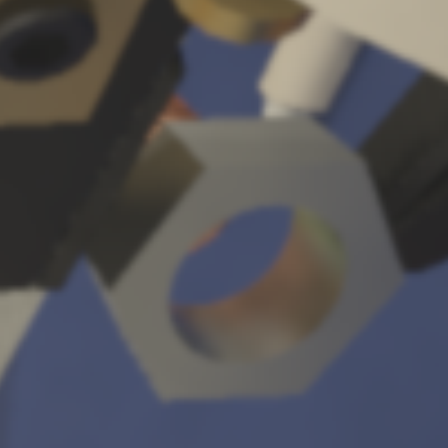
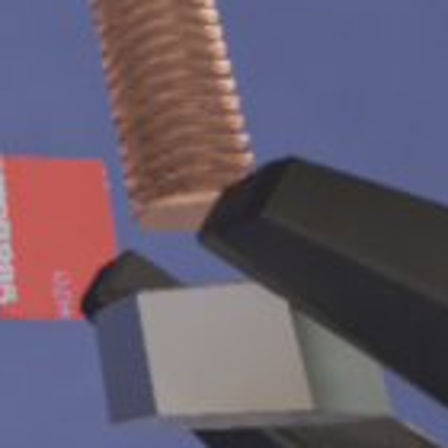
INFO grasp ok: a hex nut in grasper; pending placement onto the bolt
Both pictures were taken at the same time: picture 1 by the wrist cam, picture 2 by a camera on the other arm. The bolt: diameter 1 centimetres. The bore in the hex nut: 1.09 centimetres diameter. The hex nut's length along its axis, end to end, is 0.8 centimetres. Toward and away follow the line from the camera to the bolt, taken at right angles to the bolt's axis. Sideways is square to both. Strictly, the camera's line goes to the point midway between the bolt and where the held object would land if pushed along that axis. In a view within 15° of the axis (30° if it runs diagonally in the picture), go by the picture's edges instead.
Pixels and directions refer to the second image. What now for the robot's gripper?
It's lined up and straight, so push it straight on.
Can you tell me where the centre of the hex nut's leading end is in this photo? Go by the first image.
(210, 233)
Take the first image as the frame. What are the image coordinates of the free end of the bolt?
(176, 198)
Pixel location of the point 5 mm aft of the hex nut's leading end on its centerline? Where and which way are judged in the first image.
(236, 263)
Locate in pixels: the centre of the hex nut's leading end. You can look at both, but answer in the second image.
(217, 302)
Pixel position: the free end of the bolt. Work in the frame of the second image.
(197, 216)
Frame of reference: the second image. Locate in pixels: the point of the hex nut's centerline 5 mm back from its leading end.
(232, 370)
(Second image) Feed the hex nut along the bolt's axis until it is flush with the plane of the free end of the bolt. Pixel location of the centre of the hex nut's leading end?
(198, 216)
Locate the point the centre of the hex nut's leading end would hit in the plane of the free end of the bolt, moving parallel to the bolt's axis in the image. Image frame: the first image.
(177, 196)
